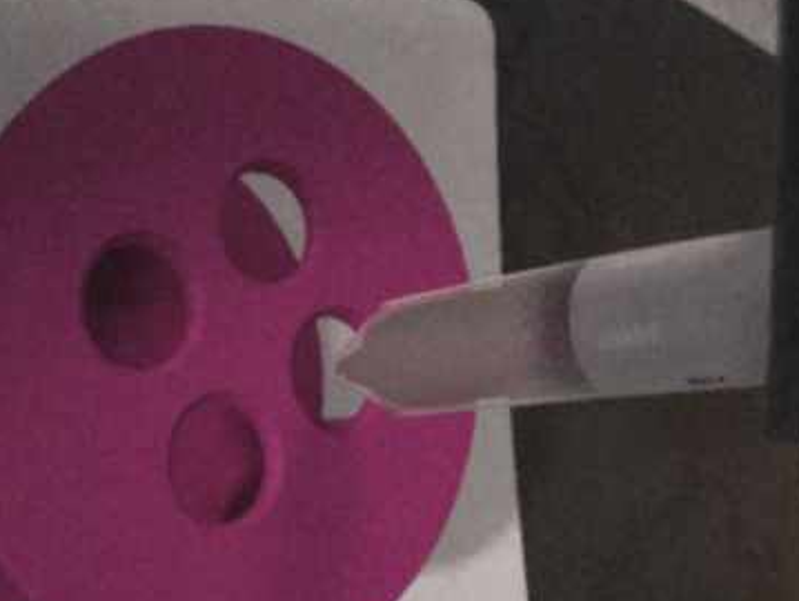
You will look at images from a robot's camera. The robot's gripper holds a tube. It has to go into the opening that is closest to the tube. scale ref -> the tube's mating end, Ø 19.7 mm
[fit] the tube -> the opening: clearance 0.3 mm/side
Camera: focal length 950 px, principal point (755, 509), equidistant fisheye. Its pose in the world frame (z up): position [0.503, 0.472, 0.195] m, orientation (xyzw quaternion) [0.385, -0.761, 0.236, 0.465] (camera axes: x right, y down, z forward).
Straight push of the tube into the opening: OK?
Yes. It's lined up and straight, so slide it straight in.

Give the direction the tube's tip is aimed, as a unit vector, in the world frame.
[0.00, 0.01, -1.00]

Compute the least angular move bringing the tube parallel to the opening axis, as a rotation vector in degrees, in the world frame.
[0, 0, 0]
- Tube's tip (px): (341, 369)
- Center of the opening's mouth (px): (340, 370)
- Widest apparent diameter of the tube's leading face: 27 px
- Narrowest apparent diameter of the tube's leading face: 21 px
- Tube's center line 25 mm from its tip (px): (435, 352)

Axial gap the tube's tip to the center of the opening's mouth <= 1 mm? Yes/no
Yes
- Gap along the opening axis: 0.2 mm
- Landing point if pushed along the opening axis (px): (340, 369)
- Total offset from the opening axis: 0.2 mm
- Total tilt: 0°
